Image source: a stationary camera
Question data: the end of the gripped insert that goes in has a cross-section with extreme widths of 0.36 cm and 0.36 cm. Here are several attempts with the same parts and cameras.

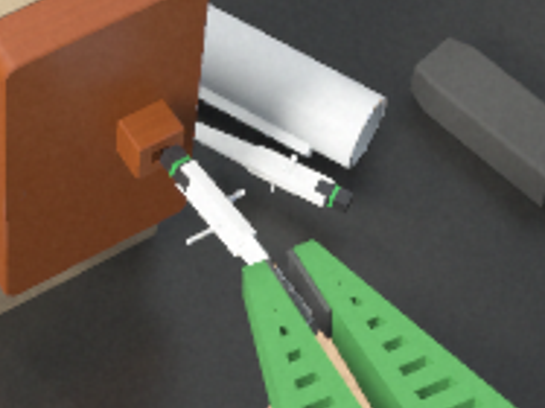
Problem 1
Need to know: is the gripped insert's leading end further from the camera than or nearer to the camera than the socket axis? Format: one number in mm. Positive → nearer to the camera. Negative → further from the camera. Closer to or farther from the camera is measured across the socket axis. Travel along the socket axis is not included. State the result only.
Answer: 1.8
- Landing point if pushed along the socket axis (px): (164, 146)

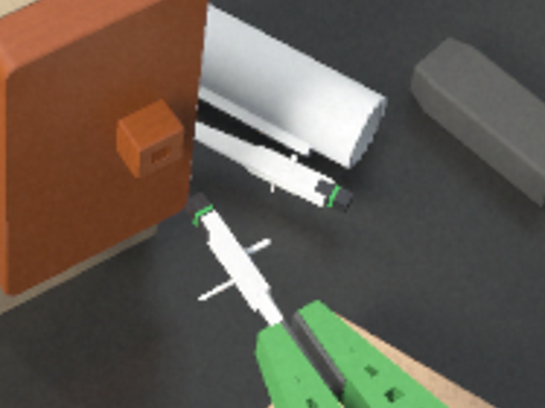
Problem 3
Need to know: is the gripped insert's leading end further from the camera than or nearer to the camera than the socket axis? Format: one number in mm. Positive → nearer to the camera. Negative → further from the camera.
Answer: 0.0
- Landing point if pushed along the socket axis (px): (161, 154)

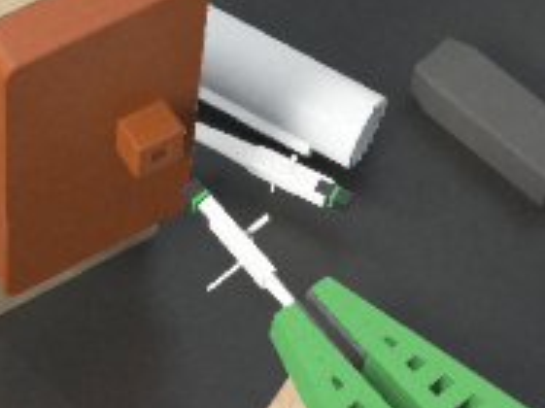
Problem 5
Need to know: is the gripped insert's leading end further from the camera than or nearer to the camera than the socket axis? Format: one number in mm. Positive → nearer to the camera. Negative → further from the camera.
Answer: 2.0
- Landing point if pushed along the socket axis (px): (161, 148)
